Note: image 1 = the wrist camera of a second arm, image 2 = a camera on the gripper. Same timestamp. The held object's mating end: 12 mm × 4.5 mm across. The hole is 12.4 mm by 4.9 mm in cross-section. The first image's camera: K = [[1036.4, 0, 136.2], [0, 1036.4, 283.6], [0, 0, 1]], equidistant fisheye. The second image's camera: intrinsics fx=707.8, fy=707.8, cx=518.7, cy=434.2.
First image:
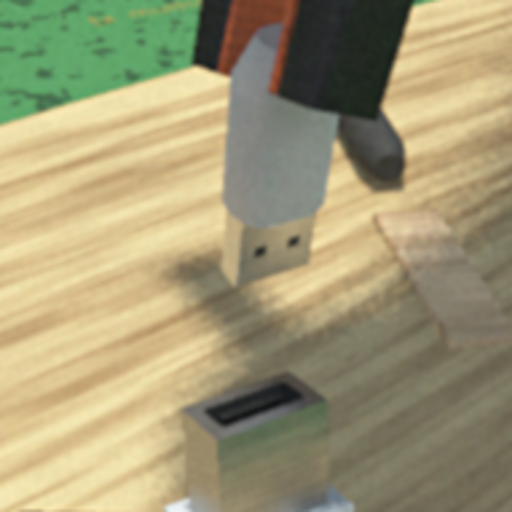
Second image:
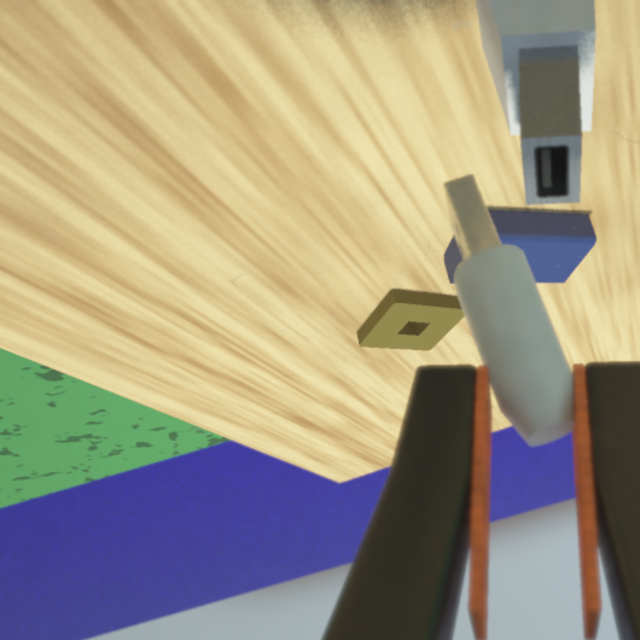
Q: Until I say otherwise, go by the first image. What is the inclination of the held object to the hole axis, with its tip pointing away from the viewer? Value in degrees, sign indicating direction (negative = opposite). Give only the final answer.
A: 18

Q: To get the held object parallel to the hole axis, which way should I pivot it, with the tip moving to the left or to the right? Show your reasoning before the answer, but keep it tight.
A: Tip at (265, 267)
20 mm back along its center line: (279, 151)
If it were straight, that would be at (258, 131)
The difference has a component of 19.0 px to the right
At about 7.6 px/mm, that's 19.0 / 7.6 = 2.5 mm
Its tail end leans asin(2.5 / 20) = 7° that way, so its tip points to the left
Answer: Right

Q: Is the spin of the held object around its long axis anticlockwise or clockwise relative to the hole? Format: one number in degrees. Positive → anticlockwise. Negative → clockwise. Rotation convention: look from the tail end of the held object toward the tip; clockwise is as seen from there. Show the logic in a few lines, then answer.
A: Across its tip, its midline runs from (227, 279) to (301, 256)
Matched to the hole, that would run from (228, 280) to (300, 255)
So it's rolled about 2° clockwise
Answer: -2

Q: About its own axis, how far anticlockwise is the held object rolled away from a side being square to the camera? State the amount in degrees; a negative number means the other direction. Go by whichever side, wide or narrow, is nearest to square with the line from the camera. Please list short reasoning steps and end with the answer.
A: Across its tip, its midline runs from (227, 279) to (301, 256)
Square to the camera, that would run from (222, 262) to (307, 272)
So it's rolled about 34° anticlockwise
Answer: 34

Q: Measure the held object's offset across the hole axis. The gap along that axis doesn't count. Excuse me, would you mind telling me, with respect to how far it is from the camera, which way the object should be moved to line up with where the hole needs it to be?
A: Nearer the camera

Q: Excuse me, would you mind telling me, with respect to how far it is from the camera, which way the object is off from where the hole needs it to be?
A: Too far from the camera
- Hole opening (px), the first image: (254, 404)
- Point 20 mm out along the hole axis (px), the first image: (247, 265)
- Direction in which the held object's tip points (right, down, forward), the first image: [-0.01, 0.73, 0.68]
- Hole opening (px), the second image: (552, 172)
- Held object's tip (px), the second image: (461, 201)
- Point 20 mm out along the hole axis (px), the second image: (555, 282)
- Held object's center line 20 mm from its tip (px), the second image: (507, 321)
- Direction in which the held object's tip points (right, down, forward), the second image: [-0.34, -0.91, 0.24]
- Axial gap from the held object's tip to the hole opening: 12.1 mm
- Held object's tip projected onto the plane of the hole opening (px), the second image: (462, 132)
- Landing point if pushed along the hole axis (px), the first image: (268, 343)
